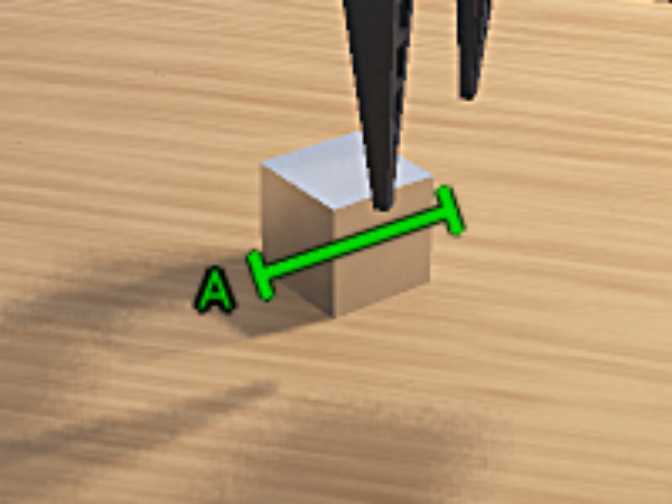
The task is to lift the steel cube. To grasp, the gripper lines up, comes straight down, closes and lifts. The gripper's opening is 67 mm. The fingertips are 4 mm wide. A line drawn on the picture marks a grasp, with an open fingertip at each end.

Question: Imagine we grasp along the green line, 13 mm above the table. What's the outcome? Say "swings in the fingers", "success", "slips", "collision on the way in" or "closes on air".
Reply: success
